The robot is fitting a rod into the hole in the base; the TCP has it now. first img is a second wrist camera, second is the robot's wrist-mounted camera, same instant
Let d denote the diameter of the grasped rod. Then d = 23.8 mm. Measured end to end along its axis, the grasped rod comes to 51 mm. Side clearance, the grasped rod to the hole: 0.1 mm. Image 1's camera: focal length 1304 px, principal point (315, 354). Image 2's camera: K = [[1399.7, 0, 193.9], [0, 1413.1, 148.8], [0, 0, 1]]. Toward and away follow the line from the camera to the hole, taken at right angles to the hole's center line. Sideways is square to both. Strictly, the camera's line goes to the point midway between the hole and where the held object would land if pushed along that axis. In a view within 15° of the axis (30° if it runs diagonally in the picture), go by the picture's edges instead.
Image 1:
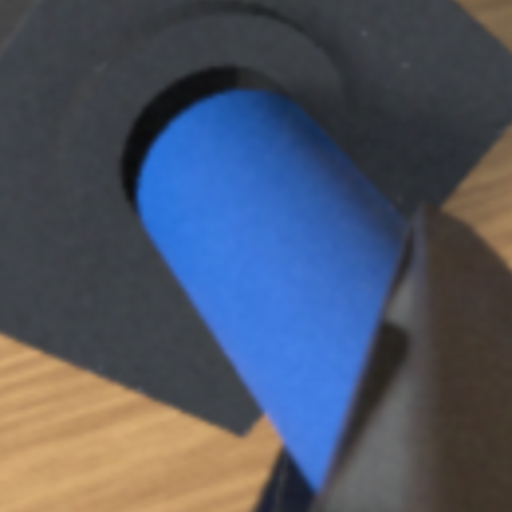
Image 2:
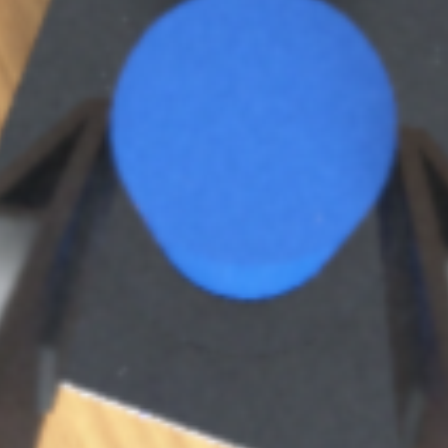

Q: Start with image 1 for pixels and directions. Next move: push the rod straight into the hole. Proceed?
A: Yes. It's lined up and straight, so slide it straight in.
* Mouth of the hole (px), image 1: (213, 155)
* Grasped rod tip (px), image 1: (232, 180)
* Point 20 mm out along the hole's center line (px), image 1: (278, 240)
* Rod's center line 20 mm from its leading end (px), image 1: (301, 270)
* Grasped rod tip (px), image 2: (248, 197)
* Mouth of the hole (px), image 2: (247, 203)
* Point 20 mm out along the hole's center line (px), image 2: (249, 182)
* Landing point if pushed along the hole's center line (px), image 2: (247, 203)
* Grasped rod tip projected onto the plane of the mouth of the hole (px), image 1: (213, 156)
